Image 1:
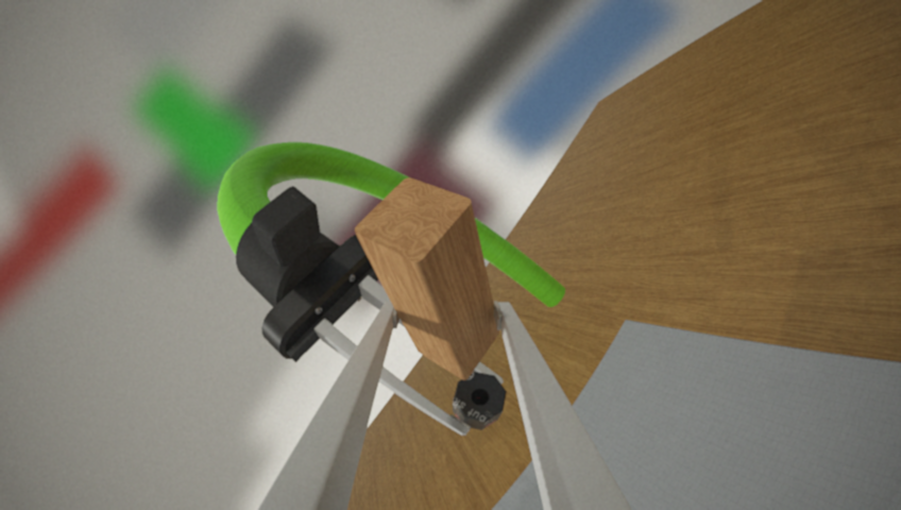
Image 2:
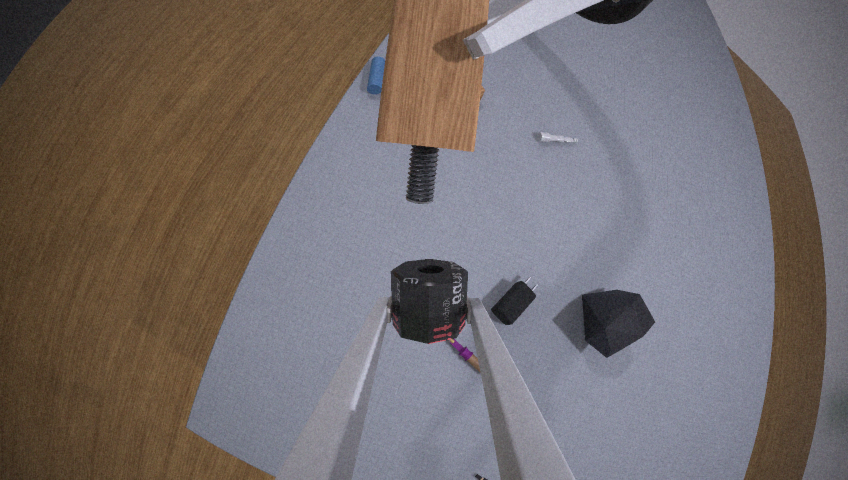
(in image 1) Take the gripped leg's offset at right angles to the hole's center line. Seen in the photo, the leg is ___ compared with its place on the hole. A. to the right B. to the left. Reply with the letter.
B
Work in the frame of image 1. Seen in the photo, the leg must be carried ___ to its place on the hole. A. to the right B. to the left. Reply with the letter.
A
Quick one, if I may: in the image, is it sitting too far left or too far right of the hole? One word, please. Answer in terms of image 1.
left
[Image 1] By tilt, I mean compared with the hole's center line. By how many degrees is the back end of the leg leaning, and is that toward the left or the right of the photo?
10.3°, toward the left.
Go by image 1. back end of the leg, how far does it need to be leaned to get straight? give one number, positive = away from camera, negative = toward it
+2.2°
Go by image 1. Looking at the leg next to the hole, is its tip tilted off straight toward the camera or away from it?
Its tip is tilted off away from the camera.
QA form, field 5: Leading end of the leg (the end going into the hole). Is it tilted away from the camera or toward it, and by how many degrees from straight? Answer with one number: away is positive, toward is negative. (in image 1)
2.2°
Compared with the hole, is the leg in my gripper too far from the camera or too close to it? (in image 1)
It's too far from the camera.
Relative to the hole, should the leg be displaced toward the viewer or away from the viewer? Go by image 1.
Toward the viewer
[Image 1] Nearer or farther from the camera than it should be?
farther
